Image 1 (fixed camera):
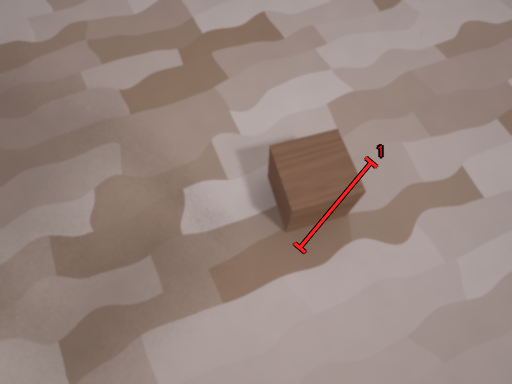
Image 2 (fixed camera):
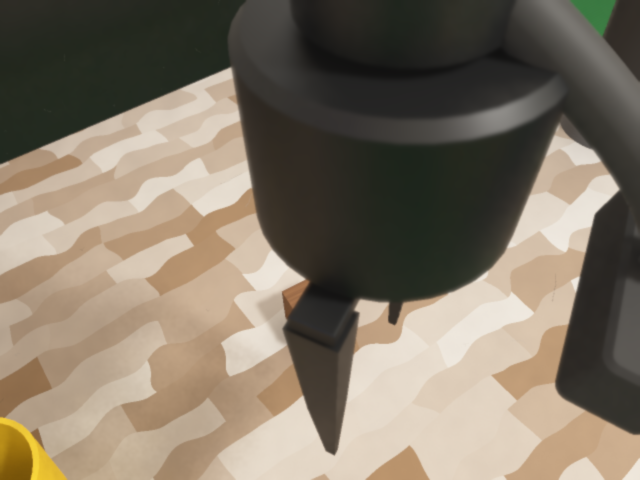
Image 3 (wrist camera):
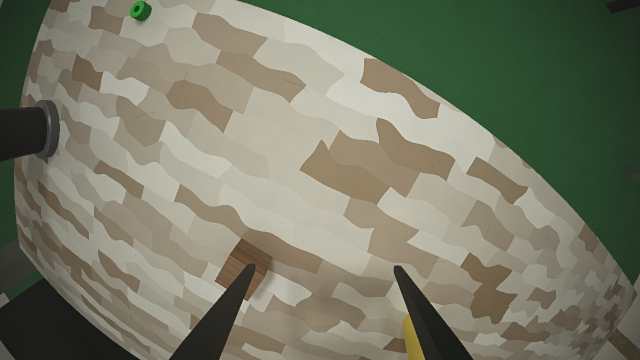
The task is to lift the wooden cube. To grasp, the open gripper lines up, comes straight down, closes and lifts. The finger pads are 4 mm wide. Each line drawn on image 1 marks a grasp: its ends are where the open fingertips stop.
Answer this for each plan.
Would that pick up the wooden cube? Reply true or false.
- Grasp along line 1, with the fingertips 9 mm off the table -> false
